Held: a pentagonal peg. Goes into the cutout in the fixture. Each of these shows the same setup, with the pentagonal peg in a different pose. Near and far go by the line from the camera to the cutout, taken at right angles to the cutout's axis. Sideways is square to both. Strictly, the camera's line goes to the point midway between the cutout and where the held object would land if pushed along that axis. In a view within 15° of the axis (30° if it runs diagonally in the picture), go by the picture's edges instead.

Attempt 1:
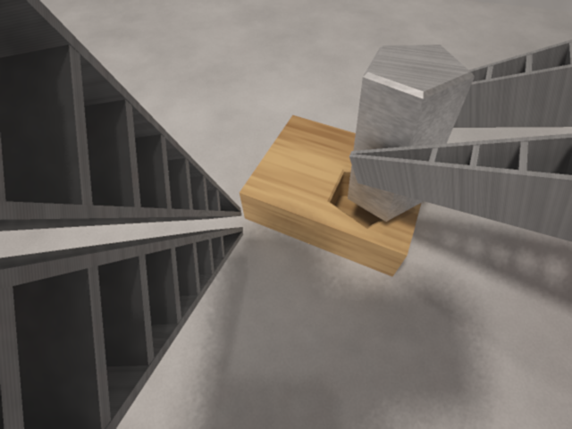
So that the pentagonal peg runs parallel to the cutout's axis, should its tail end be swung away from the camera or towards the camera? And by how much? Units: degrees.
2° towards
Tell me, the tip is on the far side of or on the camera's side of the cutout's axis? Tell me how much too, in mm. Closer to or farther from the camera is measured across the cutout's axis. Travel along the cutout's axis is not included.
0.1 mm to the camera's side
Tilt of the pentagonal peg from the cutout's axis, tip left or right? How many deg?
5° right
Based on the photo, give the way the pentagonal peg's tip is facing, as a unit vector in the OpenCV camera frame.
[0.07, 0.62, 0.78]
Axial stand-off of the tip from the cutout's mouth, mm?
4.6 mm

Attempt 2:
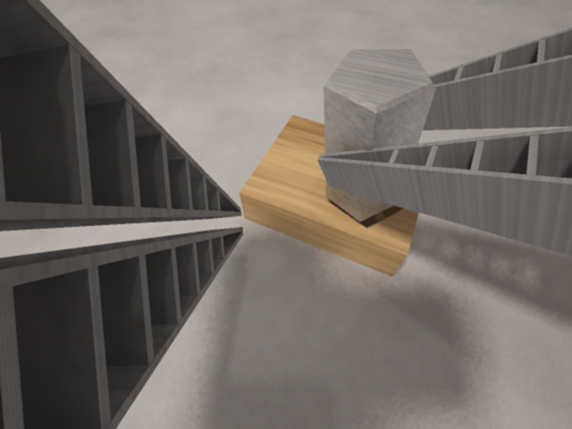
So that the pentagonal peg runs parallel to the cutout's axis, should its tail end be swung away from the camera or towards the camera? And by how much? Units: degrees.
3° away
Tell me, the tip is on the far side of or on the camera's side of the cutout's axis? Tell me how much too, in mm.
2.7 mm to the camera's side
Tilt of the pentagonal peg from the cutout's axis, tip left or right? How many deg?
5° right
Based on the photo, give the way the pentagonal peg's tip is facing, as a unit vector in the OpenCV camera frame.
[0.12, 0.55, 0.83]
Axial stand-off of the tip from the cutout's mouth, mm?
4.4 mm

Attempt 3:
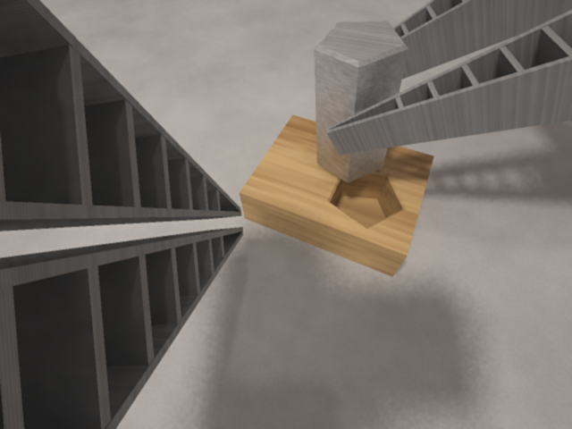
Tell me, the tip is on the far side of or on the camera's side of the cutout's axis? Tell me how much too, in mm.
17.8 mm to the far side
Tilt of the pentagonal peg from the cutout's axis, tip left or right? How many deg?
5° right
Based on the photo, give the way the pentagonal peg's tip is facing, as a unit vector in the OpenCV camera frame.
[0.10, 0.58, 0.81]
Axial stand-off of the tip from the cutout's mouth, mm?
1.7 mm

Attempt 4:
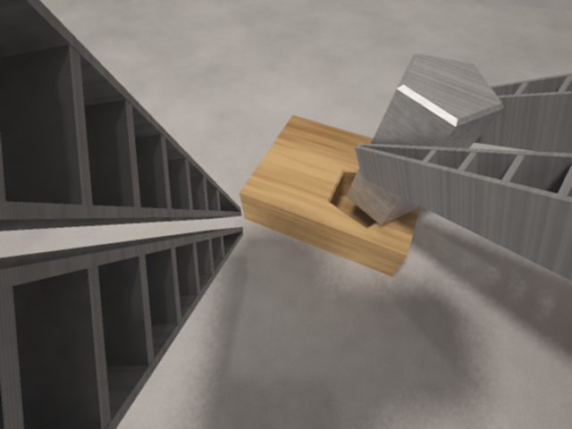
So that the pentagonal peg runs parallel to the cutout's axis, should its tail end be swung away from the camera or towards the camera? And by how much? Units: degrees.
1° away
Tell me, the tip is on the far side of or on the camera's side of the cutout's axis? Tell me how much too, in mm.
0.1 mm to the camera's side
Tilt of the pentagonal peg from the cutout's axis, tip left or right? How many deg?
7° left
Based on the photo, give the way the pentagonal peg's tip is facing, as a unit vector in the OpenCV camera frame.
[-0.10, 0.51, 0.86]
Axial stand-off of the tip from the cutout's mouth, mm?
3.1 mm
